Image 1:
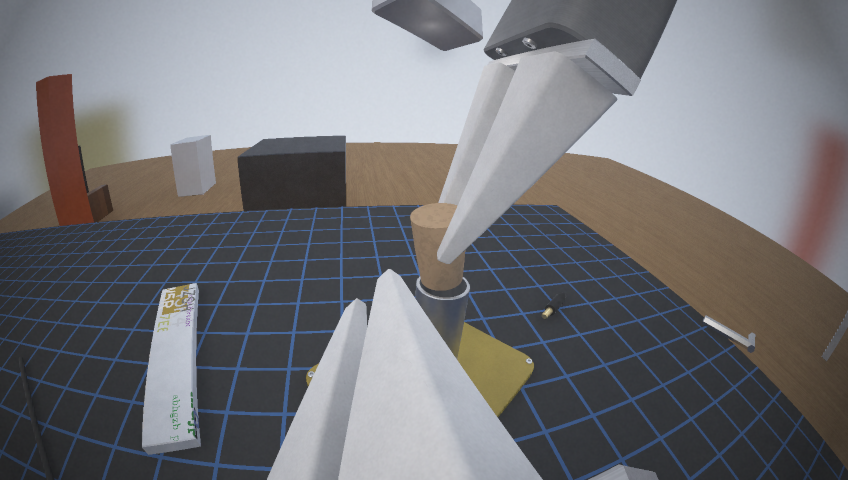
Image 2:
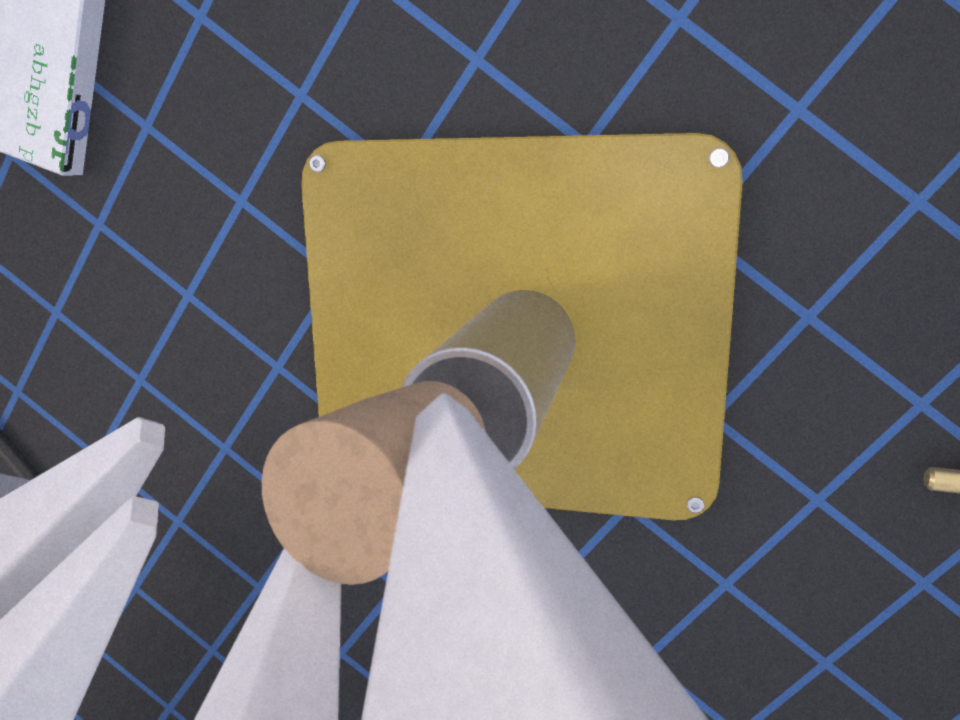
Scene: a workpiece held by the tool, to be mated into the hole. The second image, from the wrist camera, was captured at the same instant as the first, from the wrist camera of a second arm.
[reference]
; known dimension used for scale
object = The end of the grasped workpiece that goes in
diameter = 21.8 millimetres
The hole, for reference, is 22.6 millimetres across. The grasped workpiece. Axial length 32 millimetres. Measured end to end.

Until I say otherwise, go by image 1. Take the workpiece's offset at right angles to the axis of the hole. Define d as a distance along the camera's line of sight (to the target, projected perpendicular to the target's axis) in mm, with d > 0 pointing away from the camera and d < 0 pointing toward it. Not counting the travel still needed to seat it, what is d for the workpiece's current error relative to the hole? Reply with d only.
-4
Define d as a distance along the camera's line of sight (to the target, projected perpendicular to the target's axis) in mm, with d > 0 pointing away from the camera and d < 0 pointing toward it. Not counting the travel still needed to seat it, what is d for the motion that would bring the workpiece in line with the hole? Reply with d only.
4
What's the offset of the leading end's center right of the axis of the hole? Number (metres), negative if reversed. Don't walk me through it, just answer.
-0.001
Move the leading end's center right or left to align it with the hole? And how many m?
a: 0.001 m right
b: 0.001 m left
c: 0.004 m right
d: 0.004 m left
a
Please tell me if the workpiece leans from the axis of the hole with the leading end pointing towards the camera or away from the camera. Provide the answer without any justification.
Away
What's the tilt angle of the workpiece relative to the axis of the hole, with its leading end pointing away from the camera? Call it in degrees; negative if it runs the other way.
6
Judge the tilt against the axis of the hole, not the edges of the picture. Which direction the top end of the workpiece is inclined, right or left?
It is inclined to the left.
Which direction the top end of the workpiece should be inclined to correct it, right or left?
It should be inclined to the right.
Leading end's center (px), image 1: (441, 277)
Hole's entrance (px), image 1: (443, 283)
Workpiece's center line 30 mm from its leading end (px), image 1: (438, 218)
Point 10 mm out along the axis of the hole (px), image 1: (445, 265)
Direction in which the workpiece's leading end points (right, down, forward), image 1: [0.08, 0.86, 0.51]
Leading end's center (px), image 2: (435, 434)
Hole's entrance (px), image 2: (464, 418)
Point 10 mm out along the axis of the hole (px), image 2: (449, 438)
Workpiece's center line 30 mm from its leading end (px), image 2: (339, 499)
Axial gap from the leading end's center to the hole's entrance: 0.006 m
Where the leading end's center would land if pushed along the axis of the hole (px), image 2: (444, 423)
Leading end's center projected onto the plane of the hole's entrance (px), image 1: (440, 287)
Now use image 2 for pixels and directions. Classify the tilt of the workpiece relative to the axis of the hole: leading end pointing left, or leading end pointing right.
Right
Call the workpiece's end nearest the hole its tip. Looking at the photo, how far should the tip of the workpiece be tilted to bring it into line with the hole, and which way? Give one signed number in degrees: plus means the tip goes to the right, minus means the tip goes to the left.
-9°
